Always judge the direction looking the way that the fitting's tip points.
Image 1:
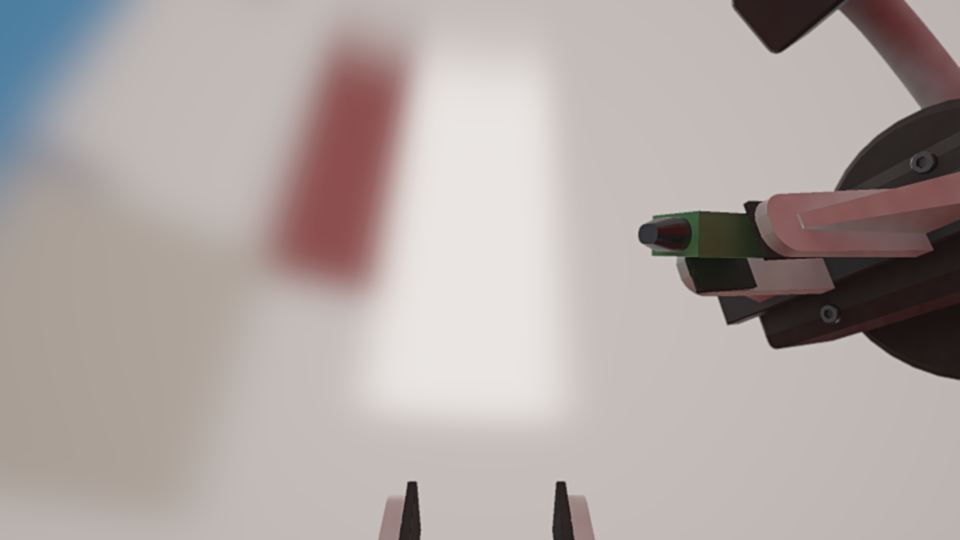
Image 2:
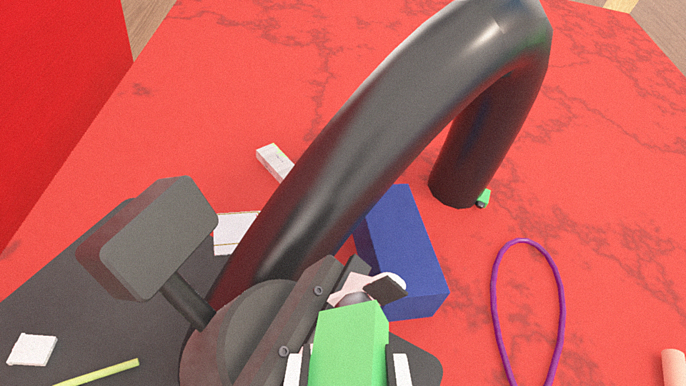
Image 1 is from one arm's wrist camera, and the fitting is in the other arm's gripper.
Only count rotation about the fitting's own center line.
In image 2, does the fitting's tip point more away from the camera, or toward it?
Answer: away

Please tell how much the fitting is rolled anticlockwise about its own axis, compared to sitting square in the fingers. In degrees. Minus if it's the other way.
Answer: 23.2

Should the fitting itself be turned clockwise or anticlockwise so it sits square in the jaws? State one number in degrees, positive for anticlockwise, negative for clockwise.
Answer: -23.2
